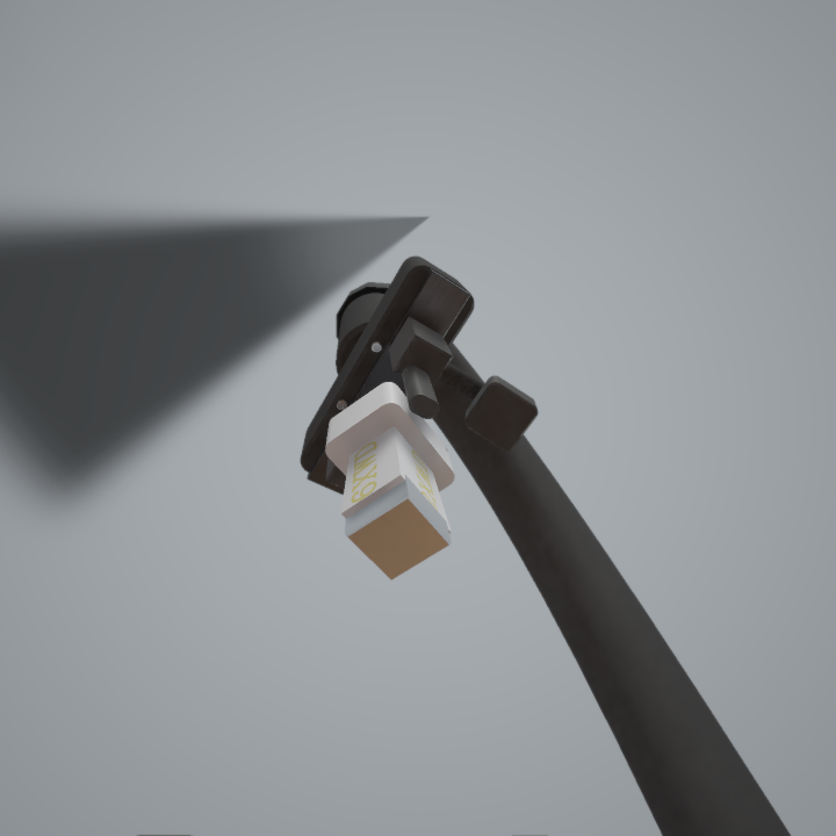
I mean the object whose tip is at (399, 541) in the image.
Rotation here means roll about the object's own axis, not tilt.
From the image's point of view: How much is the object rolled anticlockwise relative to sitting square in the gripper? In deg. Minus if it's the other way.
-23
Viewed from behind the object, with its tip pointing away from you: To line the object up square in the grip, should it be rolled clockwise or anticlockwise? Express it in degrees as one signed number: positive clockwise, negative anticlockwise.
23
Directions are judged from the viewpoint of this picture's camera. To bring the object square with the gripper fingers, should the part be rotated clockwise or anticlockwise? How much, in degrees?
23 deg anticlockwise
